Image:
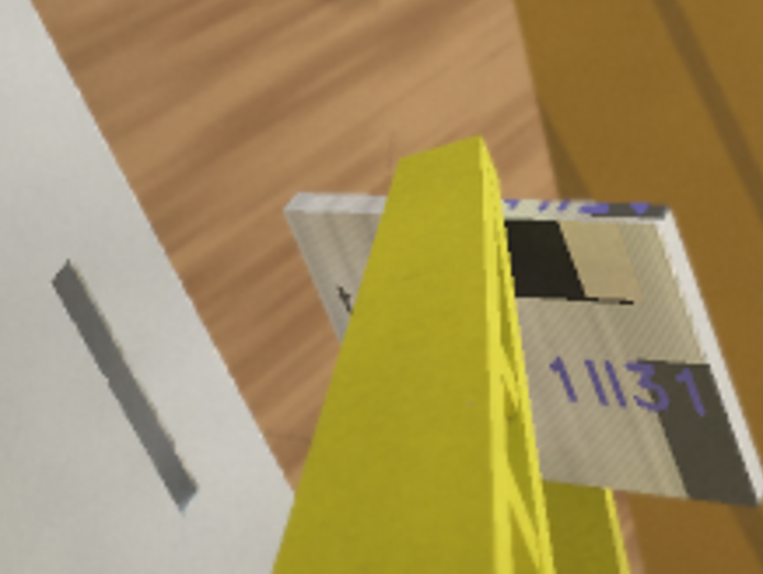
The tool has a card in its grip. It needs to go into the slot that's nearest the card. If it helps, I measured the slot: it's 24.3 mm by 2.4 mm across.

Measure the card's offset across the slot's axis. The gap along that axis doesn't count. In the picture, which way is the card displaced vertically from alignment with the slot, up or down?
Up
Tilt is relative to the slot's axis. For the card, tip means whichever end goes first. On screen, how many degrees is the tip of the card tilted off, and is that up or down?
2°, up
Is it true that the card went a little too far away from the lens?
Yes
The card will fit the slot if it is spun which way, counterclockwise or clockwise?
counterclockwise
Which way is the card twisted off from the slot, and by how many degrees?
Clockwise, 3°
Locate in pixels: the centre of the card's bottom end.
[342, 328]
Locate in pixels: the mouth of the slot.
[128, 390]
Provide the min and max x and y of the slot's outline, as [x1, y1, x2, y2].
[52, 260, 199, 514]
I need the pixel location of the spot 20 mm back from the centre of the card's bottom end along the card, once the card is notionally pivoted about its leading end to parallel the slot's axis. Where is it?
[566, 335]
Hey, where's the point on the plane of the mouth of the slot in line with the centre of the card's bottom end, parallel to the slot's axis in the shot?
[177, 323]
